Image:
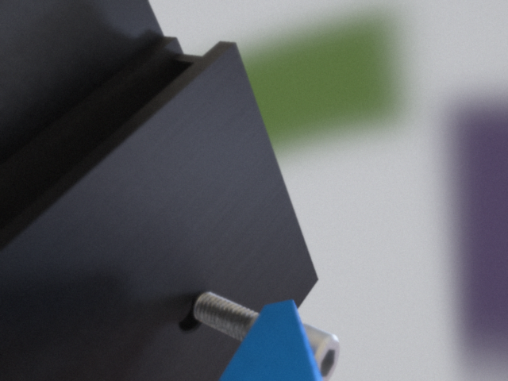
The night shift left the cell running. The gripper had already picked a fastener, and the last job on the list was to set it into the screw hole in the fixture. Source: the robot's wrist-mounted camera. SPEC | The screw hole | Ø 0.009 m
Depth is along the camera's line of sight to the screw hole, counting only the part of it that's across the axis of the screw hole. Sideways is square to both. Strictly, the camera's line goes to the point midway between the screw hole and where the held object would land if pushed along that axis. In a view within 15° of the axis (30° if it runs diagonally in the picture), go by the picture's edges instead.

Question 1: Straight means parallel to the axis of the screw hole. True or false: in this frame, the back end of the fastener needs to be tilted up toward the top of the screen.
False

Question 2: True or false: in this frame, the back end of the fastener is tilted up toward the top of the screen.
True
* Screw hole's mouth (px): (192, 315)
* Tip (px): (203, 305)
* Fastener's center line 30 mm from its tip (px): (297, 349)
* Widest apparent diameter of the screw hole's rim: 35 px
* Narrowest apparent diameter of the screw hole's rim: 21 px
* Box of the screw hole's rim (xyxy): [180, 299, 205, 332]

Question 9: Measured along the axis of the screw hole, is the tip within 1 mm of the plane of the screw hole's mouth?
Yes
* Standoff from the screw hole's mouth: 0.3 mm
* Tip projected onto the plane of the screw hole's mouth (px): (202, 305)
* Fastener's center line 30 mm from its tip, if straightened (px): (294, 355)
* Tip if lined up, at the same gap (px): (193, 316)
